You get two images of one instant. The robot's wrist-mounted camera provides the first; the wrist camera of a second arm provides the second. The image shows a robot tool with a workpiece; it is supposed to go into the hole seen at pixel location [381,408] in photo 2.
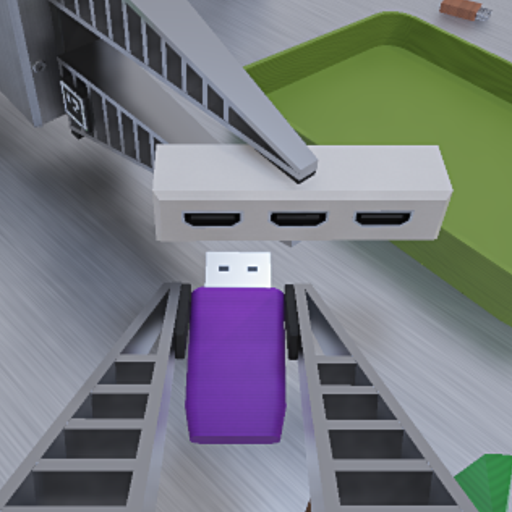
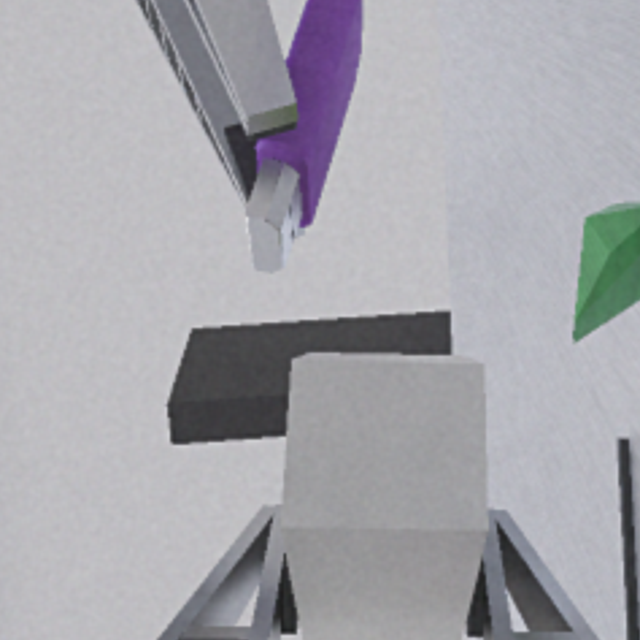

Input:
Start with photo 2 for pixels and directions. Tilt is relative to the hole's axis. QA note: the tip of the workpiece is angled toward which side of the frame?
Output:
Left

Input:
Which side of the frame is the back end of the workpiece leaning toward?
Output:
Right

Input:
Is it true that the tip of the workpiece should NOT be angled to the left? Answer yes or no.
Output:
yes

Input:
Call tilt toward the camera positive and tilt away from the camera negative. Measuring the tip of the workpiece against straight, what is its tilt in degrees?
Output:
-3°

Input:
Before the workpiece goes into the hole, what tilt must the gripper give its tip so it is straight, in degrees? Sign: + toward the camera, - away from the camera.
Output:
+3°

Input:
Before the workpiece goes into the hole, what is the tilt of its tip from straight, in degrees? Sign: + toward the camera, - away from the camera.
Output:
-3°

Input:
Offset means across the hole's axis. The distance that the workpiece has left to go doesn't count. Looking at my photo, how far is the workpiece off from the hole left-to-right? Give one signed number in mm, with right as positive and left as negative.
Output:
-15 mm

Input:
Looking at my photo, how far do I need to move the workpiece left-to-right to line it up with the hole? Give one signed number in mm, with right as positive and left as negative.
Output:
+15 mm

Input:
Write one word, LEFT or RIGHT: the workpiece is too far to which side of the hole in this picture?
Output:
LEFT

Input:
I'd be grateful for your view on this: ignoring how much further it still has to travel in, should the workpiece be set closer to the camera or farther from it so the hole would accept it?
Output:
closer

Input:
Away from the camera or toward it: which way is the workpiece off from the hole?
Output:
away

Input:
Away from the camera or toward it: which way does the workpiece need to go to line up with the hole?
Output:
toward
